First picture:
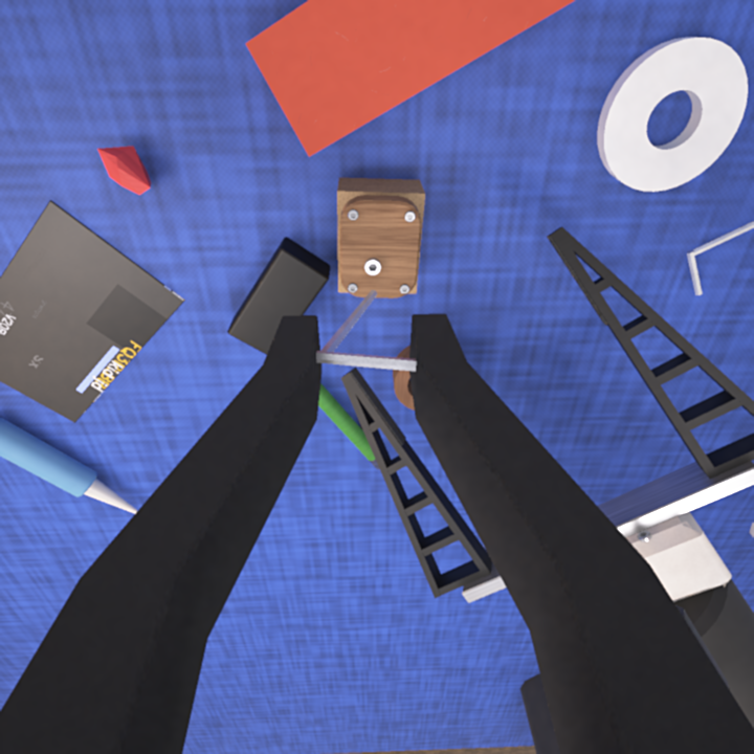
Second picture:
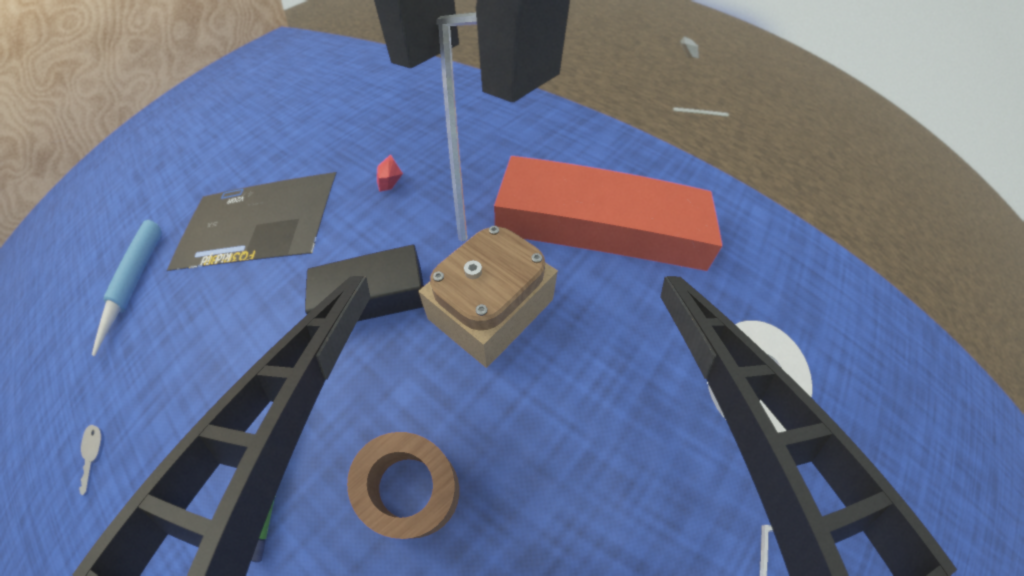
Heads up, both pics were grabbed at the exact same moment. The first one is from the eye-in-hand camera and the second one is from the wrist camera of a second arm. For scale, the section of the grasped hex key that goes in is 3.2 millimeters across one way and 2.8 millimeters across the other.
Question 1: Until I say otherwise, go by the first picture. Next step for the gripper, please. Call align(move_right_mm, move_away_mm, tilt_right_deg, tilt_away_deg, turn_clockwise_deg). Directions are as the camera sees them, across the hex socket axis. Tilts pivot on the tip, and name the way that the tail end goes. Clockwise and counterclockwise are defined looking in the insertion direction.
align(0.3, -2.9, 12, 13, 2)
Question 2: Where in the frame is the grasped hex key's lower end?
[373, 293]
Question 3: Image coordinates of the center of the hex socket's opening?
[372, 267]
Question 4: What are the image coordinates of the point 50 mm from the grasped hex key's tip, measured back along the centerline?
[342, 332]
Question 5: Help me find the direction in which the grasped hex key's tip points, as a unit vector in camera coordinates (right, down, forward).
[0.18, -0.39, 0.90]
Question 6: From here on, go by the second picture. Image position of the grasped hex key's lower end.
[463, 239]
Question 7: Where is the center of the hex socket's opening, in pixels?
[472, 267]
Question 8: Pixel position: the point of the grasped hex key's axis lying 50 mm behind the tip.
[449, 92]
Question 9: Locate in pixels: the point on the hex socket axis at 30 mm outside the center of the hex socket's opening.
[466, 211]
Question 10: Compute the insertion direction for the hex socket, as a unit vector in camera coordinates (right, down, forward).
[-0.01, 0.57, 0.82]
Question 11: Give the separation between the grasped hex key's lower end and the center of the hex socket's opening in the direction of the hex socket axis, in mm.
18.7 mm
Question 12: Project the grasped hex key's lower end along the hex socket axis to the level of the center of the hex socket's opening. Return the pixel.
[467, 272]
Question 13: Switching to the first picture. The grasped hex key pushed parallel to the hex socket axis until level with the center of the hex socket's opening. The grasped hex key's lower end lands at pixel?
[372, 274]
